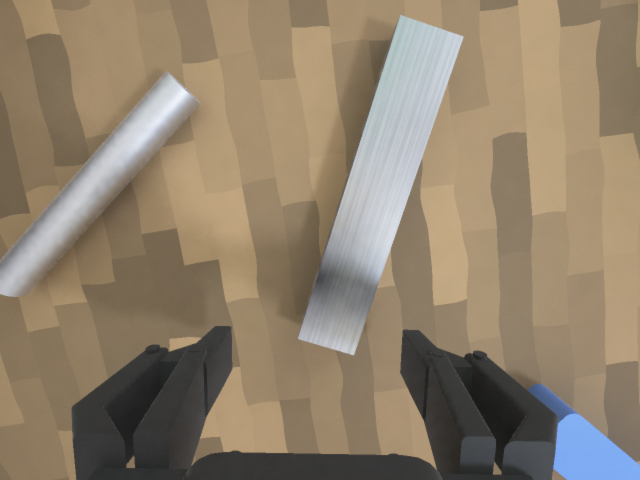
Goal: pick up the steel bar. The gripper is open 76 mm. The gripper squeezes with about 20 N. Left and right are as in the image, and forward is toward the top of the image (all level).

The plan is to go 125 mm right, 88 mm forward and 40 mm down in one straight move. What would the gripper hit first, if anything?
The steel bar
